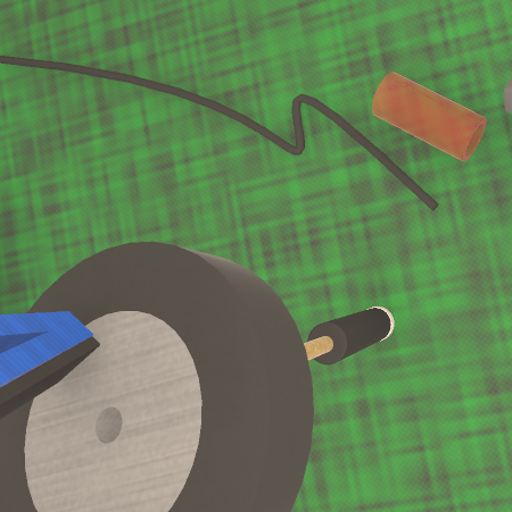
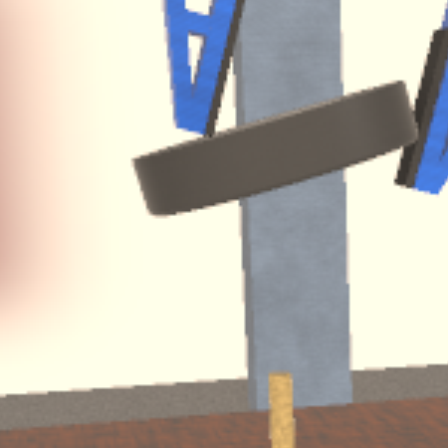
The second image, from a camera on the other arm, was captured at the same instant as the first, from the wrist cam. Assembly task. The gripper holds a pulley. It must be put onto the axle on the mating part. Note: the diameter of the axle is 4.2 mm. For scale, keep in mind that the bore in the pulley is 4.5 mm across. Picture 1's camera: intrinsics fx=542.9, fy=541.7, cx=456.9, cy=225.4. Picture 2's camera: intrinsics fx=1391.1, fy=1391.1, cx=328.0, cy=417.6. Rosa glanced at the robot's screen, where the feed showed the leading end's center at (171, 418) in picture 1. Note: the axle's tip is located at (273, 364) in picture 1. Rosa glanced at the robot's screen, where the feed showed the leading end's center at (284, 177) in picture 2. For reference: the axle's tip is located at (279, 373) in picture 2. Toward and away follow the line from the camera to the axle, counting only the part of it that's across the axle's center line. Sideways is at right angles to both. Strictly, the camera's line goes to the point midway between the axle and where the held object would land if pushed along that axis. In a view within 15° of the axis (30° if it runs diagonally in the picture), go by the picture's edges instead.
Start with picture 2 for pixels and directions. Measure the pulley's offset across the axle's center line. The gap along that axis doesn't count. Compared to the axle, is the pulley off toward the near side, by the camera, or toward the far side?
Toward the far side, 1.9 mm.
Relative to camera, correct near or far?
Near
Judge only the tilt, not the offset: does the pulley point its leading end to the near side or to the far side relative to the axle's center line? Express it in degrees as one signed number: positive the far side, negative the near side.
1
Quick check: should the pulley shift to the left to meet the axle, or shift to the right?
It should shift to the left.
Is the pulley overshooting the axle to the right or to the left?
right
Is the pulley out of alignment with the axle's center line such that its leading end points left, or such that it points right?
Right
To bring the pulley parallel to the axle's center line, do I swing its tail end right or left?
Right
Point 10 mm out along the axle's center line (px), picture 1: (246, 375)
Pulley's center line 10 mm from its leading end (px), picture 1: (111, 424)
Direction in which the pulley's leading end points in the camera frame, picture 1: [0.31, 0.24, 0.92]
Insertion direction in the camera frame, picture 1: [0.17, 0.05, 0.98]
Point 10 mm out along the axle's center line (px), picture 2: (277, 317)
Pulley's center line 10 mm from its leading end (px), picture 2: (268, 121)
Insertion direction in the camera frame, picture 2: [0.03, 0.98, 0.21]
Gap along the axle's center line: 34.6 mm
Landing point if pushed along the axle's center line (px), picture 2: (291, 370)
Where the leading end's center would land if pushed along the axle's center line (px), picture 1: (285, 369)
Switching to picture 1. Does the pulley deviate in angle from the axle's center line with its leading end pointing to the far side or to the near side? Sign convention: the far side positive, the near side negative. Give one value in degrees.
-3
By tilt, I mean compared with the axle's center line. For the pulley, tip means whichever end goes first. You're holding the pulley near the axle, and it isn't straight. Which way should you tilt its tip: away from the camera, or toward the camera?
away
